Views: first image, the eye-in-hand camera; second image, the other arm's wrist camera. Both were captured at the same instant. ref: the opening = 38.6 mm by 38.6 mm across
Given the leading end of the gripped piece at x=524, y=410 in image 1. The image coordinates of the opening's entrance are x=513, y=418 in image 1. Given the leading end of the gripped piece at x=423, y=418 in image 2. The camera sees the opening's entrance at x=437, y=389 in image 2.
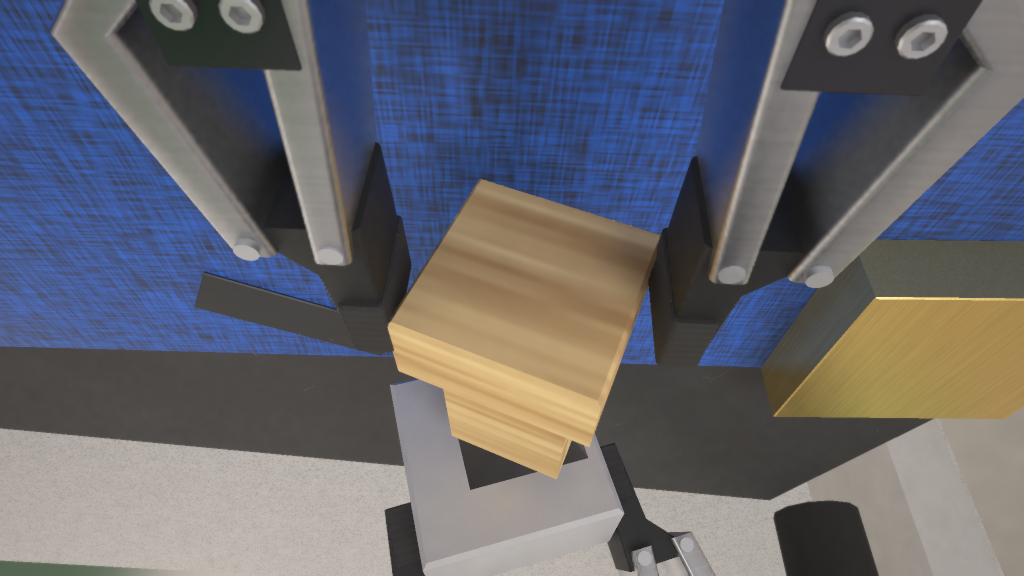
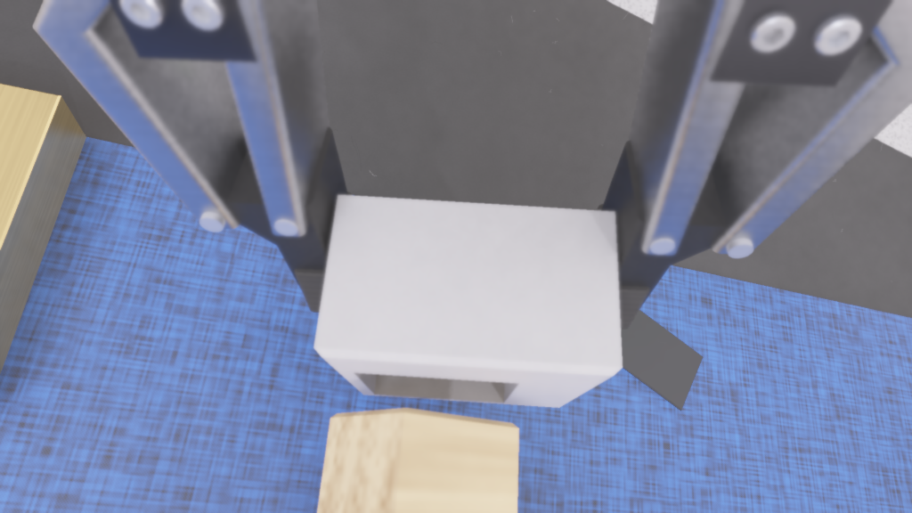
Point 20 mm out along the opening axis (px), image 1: x=514, y=391
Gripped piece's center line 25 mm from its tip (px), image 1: x=526, y=373
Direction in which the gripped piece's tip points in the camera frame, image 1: [-0.01, 0.58, 0.81]
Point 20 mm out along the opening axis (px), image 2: x=431, y=470
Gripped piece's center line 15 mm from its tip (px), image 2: x=418, y=481
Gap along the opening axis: 7.6 mm
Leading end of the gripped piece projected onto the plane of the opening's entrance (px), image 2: x=425, y=388
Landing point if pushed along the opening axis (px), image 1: x=524, y=419
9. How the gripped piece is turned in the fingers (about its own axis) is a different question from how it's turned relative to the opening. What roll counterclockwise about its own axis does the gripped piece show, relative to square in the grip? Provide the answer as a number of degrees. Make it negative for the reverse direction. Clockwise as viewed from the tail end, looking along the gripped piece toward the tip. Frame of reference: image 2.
-20
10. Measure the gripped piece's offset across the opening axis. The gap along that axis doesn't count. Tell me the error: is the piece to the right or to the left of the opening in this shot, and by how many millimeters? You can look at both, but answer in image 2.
To the left, 3.2 millimeters
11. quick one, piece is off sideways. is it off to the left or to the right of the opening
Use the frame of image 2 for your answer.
to the left
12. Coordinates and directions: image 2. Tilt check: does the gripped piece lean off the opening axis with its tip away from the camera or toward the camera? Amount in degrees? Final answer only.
0°
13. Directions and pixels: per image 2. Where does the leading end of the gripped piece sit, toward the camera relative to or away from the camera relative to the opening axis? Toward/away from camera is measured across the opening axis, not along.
Toward
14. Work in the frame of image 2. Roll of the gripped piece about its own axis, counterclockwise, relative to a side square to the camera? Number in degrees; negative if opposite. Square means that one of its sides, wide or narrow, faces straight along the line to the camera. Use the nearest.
-35
